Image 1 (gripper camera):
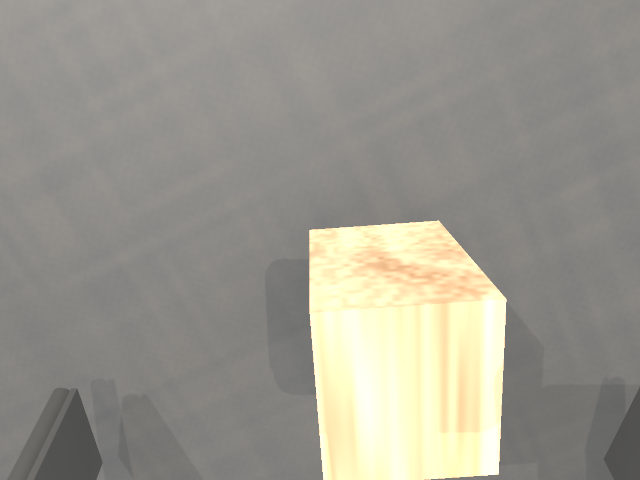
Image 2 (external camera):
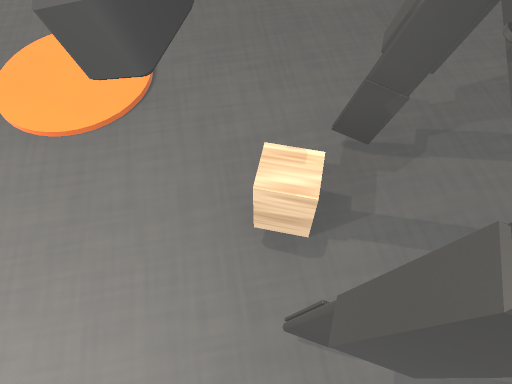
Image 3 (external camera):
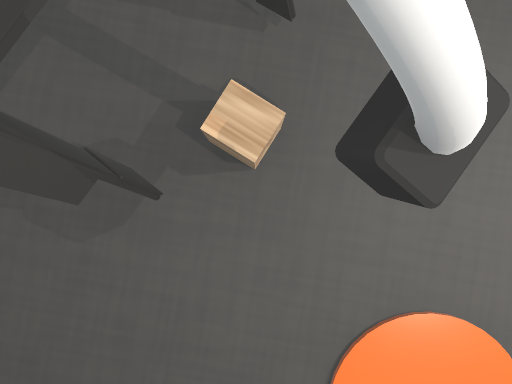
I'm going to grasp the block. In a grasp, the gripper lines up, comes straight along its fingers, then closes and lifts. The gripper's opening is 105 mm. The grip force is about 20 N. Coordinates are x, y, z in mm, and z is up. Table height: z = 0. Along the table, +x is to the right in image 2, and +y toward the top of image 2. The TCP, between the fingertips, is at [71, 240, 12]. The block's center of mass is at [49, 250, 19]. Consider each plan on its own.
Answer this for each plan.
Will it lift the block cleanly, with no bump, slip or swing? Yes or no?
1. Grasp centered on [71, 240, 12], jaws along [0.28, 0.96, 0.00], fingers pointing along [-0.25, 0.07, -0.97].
No
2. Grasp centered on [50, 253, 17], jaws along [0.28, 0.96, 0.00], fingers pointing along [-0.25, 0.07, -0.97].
Yes
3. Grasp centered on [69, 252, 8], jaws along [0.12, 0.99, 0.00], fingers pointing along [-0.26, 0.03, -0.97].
Yes
